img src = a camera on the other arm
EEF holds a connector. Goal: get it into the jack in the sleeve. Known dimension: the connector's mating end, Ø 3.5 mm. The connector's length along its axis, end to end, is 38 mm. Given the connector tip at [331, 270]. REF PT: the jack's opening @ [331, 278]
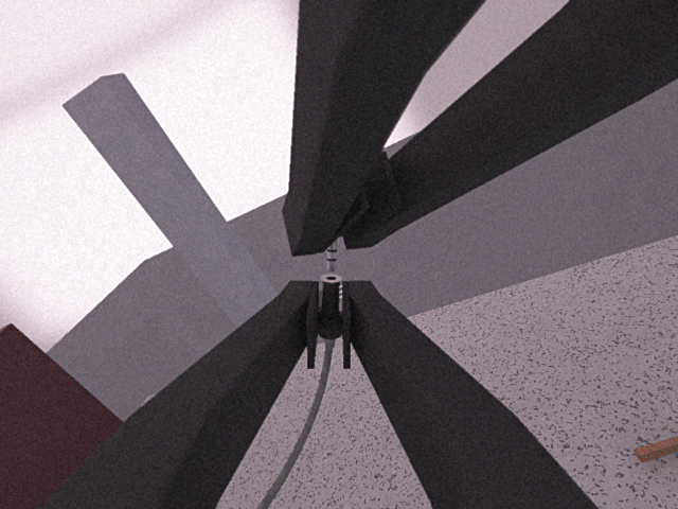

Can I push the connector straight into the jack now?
Yes. It's lined up and straight, so guide it straight in.

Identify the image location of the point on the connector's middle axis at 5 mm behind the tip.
[331, 257]

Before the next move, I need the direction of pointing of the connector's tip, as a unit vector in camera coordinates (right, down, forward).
[-0.03, 0.95, 0.31]

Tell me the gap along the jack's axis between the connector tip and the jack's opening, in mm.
3.2

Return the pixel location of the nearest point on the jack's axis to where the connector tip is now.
[331, 270]

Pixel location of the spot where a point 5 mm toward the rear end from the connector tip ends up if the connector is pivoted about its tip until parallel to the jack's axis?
[331, 257]

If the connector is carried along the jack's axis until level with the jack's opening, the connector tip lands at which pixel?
[331, 278]
